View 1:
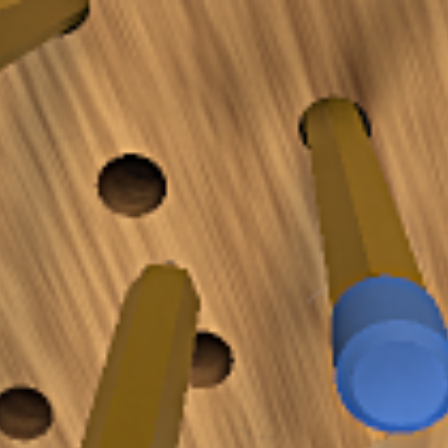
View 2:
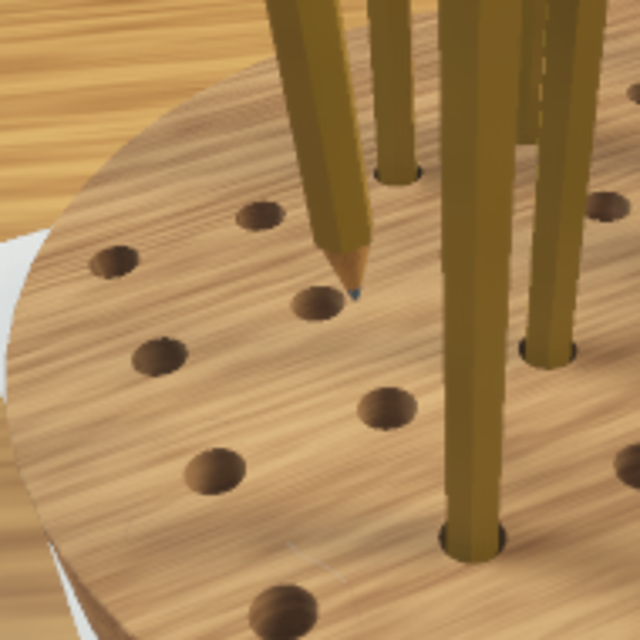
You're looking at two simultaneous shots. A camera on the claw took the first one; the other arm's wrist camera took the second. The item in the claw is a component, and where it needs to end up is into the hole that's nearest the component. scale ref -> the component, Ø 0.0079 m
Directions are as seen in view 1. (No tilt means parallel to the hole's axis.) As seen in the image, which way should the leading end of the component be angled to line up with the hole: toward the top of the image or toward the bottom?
bottom
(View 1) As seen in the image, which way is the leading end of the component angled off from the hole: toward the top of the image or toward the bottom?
top
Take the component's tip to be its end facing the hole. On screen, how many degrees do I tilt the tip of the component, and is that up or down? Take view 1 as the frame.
4°, down
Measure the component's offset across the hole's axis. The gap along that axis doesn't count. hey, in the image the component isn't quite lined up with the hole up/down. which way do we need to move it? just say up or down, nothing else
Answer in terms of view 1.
up
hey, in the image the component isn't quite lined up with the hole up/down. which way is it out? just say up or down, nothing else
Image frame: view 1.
down
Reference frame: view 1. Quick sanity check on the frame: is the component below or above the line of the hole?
Below
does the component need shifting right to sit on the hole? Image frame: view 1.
no
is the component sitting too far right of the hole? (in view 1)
yes
